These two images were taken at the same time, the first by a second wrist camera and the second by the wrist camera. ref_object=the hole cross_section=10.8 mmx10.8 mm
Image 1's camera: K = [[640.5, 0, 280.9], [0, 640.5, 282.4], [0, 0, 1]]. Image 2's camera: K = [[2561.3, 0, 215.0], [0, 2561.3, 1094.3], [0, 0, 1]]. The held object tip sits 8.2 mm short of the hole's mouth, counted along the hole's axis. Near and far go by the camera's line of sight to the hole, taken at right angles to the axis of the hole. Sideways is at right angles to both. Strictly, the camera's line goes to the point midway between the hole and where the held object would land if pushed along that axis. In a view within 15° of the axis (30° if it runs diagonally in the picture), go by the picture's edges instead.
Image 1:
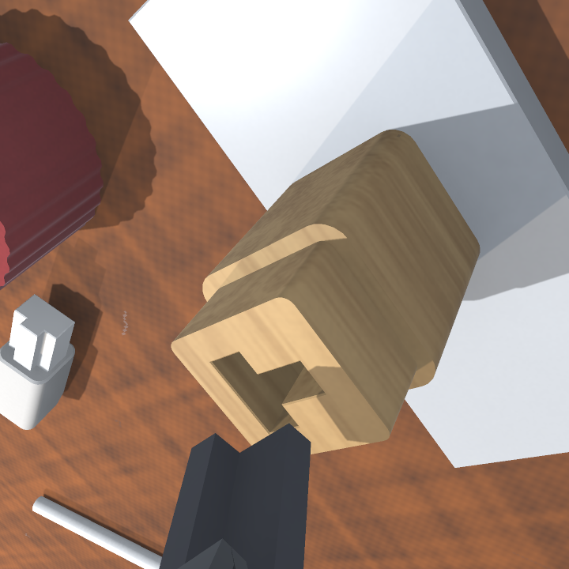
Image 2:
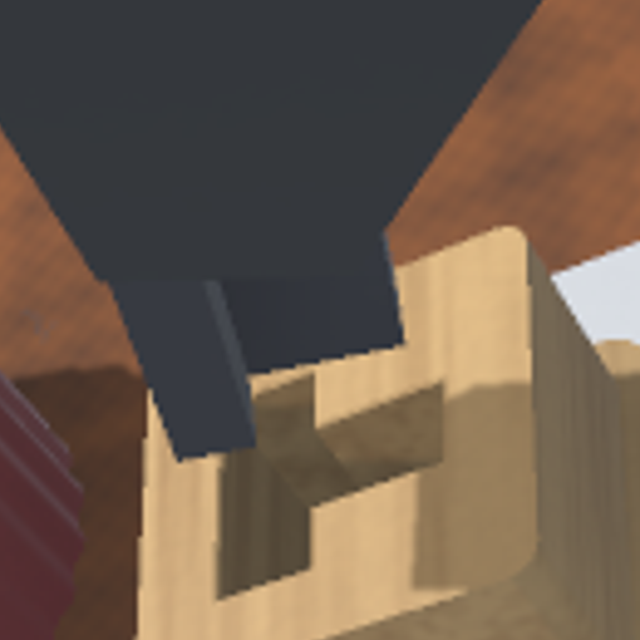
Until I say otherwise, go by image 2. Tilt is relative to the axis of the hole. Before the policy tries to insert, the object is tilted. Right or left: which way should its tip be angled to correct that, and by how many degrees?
Right, 13 degrees
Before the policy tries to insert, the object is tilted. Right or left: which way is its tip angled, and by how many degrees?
Left, 13 degrees
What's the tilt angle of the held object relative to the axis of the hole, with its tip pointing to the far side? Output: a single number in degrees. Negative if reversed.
+16
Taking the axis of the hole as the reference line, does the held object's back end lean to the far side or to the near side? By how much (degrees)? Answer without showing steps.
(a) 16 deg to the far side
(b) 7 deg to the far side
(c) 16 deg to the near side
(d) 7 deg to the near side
c
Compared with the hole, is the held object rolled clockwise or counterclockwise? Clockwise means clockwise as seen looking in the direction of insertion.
counterclockwise
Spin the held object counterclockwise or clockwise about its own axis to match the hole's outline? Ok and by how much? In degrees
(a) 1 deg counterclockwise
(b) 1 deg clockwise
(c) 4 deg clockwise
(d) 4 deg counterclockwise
c
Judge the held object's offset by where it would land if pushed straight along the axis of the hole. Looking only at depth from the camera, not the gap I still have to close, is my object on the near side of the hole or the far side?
It's on the near side.
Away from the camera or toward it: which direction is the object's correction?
Away from the camera.
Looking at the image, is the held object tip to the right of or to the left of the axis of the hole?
right
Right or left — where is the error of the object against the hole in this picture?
Right
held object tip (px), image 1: (262, 452)
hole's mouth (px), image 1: (274, 388)
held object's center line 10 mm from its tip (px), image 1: (249, 546)
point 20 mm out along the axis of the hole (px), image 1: (171, 552)
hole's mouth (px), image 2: (329, 459)
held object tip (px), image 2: (284, 342)
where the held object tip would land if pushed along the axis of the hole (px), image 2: (378, 464)
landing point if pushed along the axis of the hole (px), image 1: (297, 393)
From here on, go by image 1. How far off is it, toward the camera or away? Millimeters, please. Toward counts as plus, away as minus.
+1 mm
